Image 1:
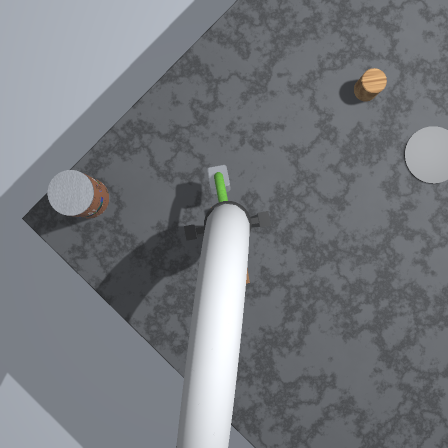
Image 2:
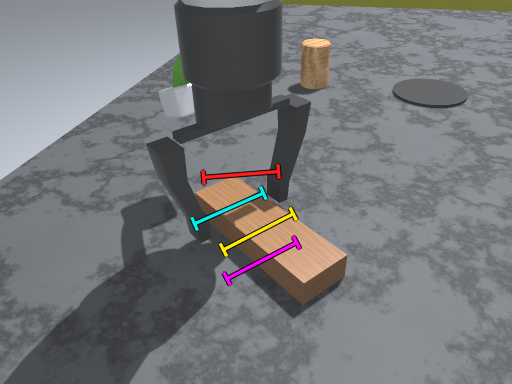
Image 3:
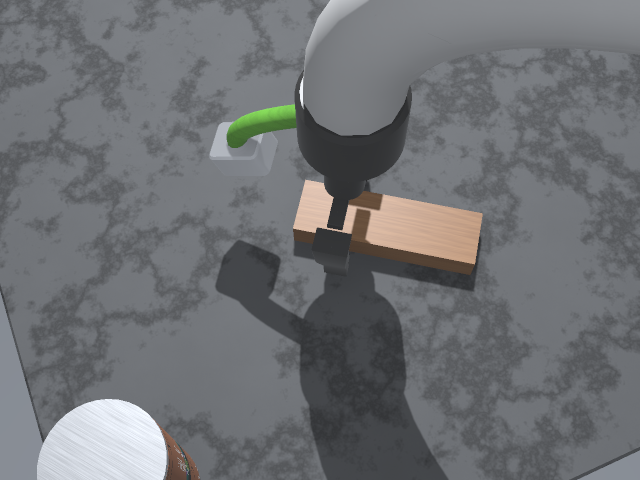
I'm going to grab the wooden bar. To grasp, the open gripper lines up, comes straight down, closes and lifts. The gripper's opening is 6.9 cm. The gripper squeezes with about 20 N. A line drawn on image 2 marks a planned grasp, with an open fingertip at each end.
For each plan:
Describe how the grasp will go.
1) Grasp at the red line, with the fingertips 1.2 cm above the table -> The fingers miss it, and close on air.
